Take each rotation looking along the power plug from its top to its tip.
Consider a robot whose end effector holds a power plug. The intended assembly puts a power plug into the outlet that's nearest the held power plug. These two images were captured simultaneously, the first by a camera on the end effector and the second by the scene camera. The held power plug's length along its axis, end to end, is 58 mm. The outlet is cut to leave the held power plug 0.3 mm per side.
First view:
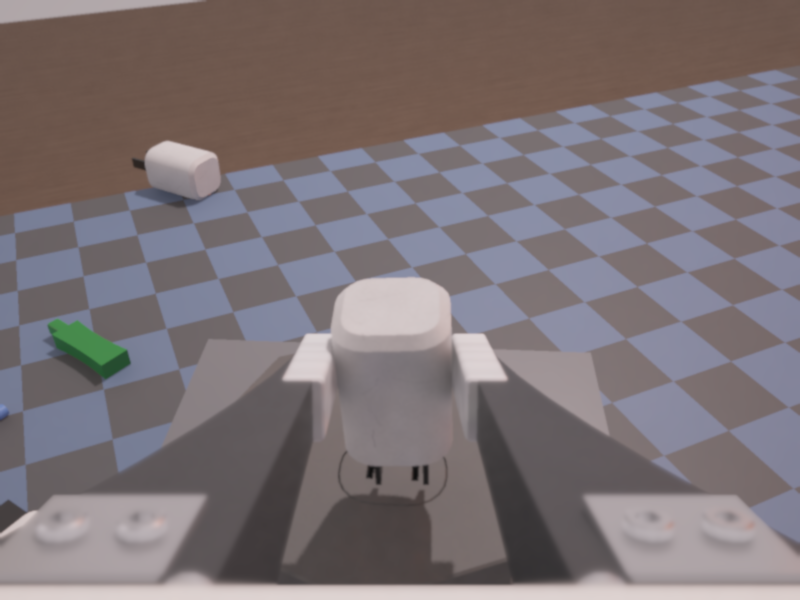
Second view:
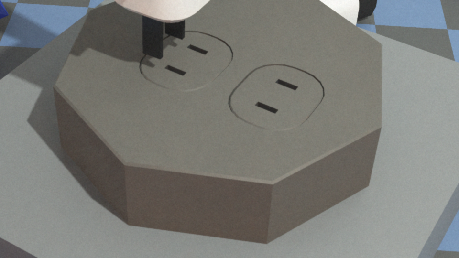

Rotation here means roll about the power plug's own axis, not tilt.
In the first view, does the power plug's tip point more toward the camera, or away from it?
away
